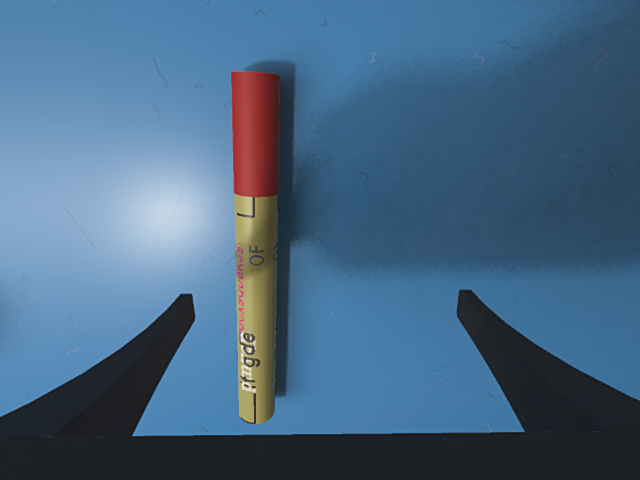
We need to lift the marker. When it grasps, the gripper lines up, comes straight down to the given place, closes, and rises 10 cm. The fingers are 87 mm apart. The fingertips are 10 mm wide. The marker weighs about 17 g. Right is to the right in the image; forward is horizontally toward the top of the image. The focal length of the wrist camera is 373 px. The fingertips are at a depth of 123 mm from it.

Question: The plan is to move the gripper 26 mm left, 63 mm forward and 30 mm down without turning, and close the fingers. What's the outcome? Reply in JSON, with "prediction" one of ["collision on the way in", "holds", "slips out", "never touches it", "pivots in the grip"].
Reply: {"prediction": "holds"}

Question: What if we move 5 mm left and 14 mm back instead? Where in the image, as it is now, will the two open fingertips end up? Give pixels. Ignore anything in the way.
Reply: (184, 341) and (438, 338)

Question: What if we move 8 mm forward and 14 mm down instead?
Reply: (204, 267) and (446, 263)
